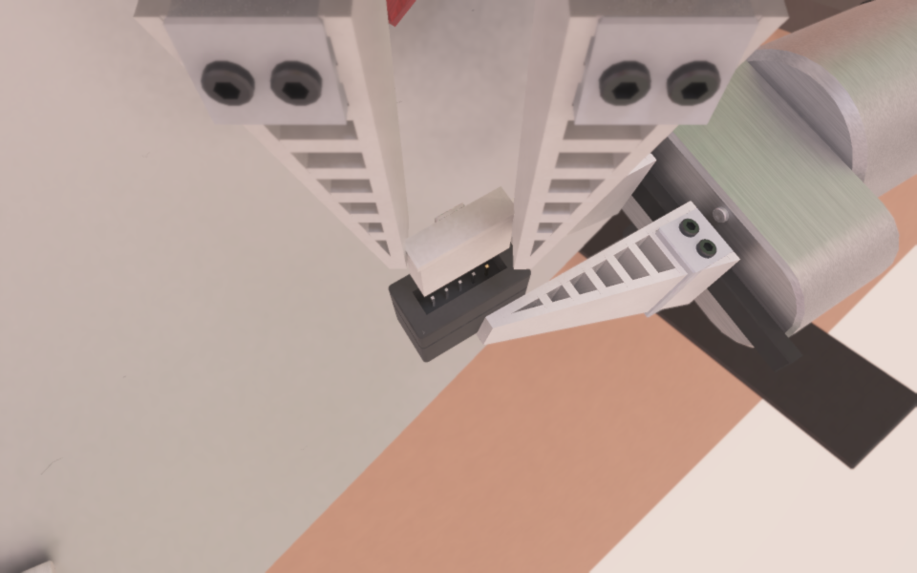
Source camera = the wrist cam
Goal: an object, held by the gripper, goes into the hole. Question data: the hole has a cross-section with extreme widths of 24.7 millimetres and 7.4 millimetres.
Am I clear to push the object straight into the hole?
Yes. It's lined up and straight, so slide it straight in.

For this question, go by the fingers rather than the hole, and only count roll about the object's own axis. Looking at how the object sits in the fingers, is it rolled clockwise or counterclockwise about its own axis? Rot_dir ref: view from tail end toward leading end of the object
counterclockwise

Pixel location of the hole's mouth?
(460, 279)

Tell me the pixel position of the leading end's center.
(460, 261)

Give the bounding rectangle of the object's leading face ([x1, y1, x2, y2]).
[410, 227, 509, 297]

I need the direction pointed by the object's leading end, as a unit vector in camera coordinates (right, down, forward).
[0.00, 0.35, 0.94]

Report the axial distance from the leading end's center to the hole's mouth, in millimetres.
12.3

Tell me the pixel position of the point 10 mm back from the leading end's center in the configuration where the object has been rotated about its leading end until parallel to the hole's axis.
(460, 244)

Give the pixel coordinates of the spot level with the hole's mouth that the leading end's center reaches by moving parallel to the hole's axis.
(460, 279)
